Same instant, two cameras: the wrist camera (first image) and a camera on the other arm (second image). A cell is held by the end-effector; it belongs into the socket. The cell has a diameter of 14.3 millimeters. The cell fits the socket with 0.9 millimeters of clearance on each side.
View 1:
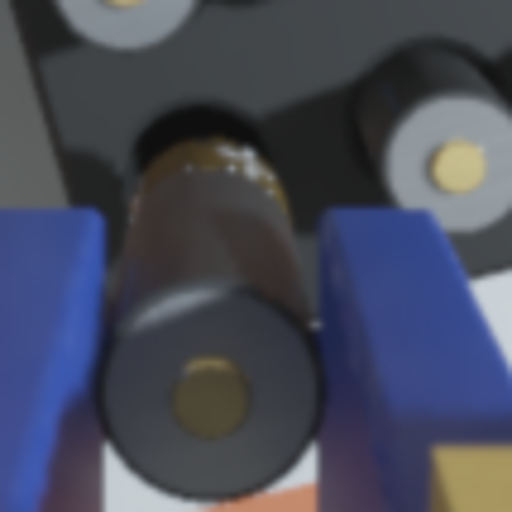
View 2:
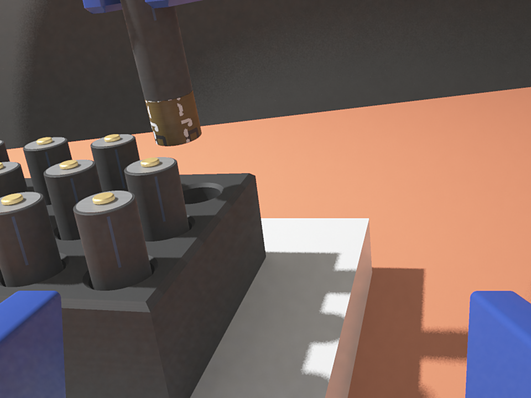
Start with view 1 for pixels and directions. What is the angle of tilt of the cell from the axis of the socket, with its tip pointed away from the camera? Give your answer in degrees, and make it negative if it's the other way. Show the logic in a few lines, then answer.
If it were straight, the cell would be seen about 17° from end-on
It's seen about 13° from end-on
Its tail end leans 17 - 13 = 4° towards the camera, so its tip points away from the camera
So: +4
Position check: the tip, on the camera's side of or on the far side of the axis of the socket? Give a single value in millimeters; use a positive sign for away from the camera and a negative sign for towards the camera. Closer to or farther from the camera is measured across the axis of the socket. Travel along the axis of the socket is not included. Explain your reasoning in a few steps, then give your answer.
View 1: tip at (209, 213), socket at (199, 180)
View 2: tip at (178, 138), socket at (195, 193)
Let g be the gap along the axis, d the offset away from view 1's camera, and s the offset to the right in view 1
s ≈ 1.0 mm
In view 1 it looks 3.1 mm out along the axis: 0.27 g + 0.96 d - 0.01 s = 3.1
In view 2 it looks 17.2 mm out along the axis: 0.94 g + 0.26 d + 0.22 s = 17.2
Solving: g = 18.6 mm, d = -2.0 mm
So: -2.0
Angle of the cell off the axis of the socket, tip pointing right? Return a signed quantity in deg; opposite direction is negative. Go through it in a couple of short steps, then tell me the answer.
Tip at (209, 213)
50 mm back along its center line: (210, 394)
If it were straight, that would be at (208, 449)
The difference has a component of 1.8 px right
At about 16.4 px/mm, that's 1.8 / 16.4 = 0.1 mm
Its tail end leans asin(0.1 / 50) = 0° that way
So: 0
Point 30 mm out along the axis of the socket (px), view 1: (196, 272)
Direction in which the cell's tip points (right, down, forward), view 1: [0.00, -0.06, 1.00]
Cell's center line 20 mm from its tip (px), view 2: (164, 74)
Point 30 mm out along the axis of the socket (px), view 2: (179, 100)
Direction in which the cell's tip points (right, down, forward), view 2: [0.15, 0.89, 0.42]
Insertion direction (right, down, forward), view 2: [0.12, 0.92, 0.37]
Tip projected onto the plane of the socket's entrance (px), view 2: (189, 195)
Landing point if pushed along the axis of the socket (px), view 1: (209, 162)
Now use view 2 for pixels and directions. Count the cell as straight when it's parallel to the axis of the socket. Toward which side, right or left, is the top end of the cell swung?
left
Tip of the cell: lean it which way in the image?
Left
